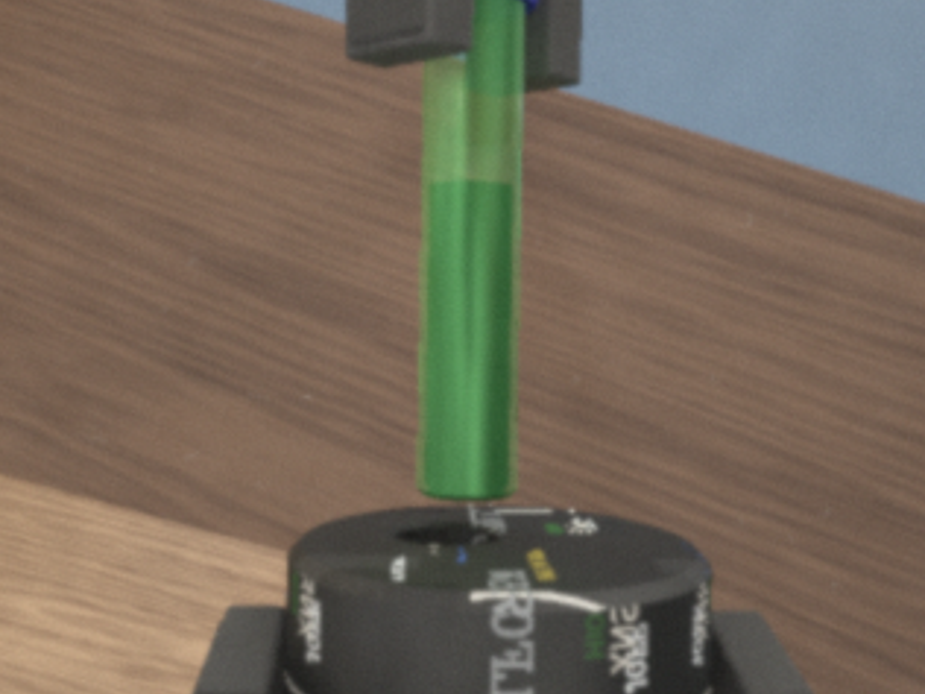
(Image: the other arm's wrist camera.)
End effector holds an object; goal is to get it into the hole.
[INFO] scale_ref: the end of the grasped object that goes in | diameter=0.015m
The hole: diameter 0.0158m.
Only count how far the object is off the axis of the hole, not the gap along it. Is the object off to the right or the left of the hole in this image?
The right
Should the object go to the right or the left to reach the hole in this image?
The left
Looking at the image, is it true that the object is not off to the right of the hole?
No
